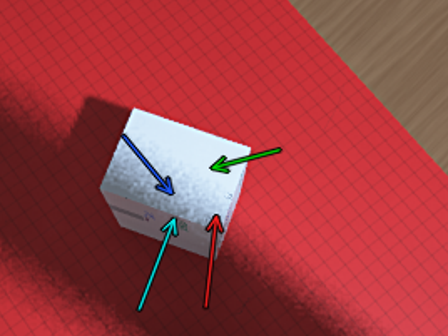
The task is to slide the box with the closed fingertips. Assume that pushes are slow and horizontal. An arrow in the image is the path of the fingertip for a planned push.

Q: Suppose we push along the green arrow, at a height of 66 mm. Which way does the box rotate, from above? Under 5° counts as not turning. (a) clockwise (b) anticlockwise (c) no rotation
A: c
